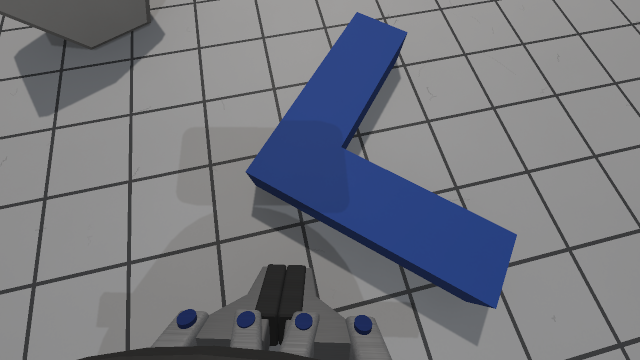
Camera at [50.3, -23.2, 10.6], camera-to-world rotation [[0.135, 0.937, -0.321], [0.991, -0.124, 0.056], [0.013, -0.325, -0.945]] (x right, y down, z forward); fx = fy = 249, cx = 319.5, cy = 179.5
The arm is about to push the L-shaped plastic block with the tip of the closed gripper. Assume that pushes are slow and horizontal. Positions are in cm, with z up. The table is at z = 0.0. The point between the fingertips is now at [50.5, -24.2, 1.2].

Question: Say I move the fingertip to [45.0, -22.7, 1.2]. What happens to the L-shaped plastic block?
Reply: It slides, and turns clockwise by about 20° (seen from above).

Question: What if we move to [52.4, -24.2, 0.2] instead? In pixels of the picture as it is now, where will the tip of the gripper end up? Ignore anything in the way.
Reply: [295, 331]
